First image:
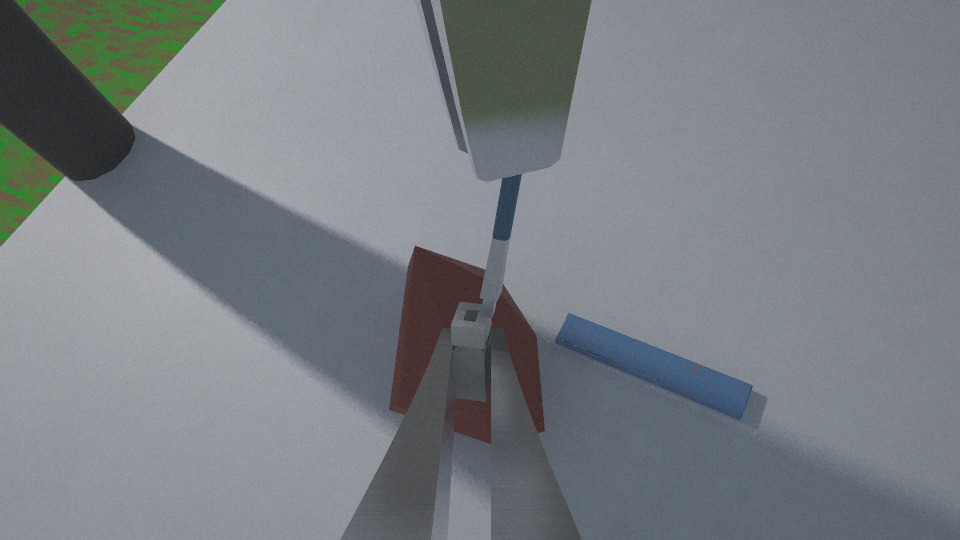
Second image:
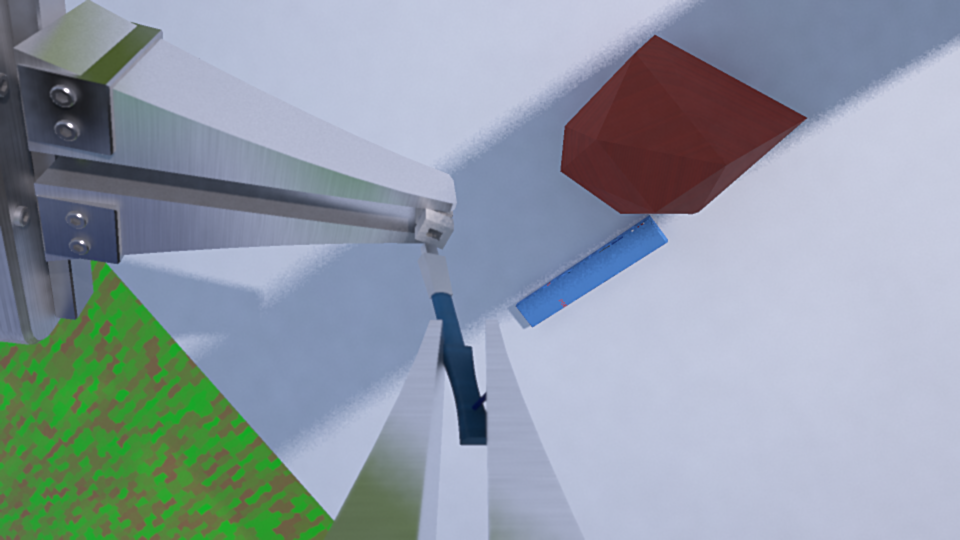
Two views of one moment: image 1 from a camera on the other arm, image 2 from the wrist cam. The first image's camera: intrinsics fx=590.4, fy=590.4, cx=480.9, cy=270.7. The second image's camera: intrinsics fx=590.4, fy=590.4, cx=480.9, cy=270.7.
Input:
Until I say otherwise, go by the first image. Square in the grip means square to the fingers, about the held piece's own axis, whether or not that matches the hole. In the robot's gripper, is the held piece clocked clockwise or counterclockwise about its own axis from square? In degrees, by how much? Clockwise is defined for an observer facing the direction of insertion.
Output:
clockwise, 32°

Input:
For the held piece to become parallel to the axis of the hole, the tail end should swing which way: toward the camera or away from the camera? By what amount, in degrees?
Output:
toward, 14°

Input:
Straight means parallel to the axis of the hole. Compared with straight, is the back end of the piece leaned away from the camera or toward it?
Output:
Away from the camera

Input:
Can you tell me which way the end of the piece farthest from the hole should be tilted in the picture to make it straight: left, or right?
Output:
Left

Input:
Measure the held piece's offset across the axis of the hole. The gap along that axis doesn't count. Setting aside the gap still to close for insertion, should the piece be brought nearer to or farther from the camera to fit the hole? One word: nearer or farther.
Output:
farther

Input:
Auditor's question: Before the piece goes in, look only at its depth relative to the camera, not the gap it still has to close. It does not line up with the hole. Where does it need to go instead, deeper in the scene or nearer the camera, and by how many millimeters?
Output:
Deeper in the scene, 1.0 mm
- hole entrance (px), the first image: (471, 315)
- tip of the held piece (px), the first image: (487, 314)
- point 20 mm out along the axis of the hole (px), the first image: (468, 237)
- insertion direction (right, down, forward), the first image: [0.02, 0.83, 0.56]
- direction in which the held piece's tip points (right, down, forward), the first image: [-0.16, 0.93, 0.34]
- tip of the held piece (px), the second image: (428, 246)
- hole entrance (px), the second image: (434, 234)
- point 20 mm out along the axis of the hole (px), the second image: (434, 279)
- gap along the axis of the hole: 0.9 mm
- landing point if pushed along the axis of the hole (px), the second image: (428, 244)
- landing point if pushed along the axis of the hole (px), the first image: (487, 317)

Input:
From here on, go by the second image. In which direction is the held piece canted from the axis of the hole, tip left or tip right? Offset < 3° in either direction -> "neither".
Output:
left

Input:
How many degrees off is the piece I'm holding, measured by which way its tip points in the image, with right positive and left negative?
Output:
-11°
